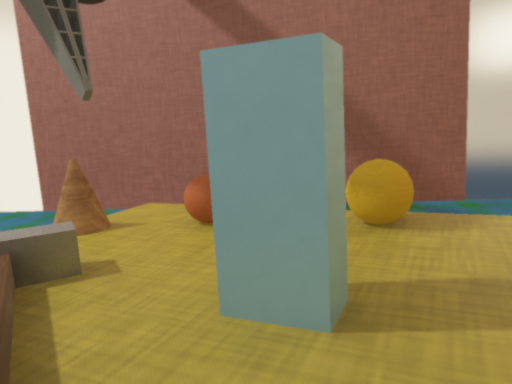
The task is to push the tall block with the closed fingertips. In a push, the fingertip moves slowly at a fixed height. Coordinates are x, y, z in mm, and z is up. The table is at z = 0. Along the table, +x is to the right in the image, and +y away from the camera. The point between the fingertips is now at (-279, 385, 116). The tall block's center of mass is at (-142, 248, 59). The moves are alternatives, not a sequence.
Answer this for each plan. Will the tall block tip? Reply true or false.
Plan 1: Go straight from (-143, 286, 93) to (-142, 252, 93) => true
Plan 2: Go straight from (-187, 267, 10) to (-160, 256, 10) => false
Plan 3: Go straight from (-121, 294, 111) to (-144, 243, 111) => true
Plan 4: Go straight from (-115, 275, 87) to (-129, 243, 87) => true
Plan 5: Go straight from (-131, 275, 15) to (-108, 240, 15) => false
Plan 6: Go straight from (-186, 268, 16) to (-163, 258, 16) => false
